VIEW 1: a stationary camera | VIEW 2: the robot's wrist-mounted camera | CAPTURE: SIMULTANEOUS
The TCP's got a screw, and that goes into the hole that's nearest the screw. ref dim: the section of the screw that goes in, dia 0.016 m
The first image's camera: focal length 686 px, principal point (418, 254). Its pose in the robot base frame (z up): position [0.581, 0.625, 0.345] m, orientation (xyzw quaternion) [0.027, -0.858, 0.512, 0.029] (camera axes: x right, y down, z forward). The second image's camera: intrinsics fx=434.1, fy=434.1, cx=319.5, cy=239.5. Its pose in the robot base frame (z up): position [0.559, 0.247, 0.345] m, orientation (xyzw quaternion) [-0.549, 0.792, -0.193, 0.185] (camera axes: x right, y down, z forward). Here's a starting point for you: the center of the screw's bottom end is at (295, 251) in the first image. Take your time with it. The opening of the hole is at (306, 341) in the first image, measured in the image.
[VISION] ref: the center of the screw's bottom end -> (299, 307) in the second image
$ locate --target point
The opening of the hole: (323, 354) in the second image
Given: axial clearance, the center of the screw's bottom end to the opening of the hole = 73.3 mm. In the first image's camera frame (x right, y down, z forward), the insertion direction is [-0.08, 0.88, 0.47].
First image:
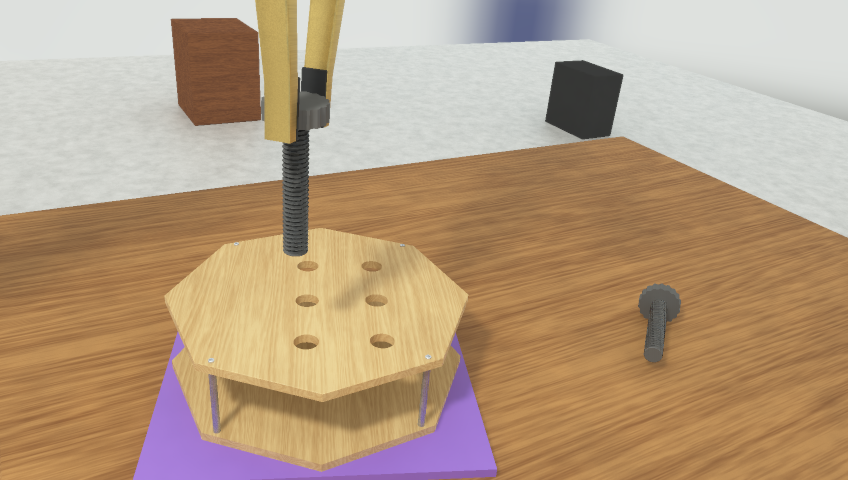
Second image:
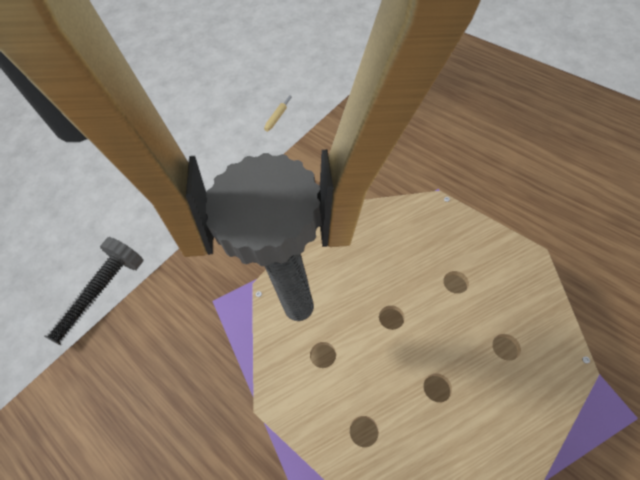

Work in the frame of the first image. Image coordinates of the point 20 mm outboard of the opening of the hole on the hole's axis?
(306, 317)

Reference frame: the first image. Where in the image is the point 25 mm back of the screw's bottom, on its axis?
(295, 215)

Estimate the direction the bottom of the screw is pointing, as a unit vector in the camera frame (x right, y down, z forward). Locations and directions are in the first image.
[-0.09, 0.87, 0.48]

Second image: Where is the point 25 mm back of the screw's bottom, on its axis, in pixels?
(292, 287)

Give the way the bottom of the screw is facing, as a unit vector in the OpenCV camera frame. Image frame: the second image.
[0.09, 0.50, 0.86]

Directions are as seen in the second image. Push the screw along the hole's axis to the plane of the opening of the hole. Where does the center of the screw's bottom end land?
(312, 349)

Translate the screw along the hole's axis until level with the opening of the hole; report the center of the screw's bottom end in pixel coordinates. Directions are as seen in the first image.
(296, 345)

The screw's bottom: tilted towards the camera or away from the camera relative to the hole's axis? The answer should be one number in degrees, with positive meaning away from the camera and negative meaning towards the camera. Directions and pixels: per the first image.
+1

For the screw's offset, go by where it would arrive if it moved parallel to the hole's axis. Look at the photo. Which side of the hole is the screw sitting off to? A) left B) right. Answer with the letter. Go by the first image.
A

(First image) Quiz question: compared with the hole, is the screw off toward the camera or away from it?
Toward it

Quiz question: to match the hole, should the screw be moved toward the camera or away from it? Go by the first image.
Away from it
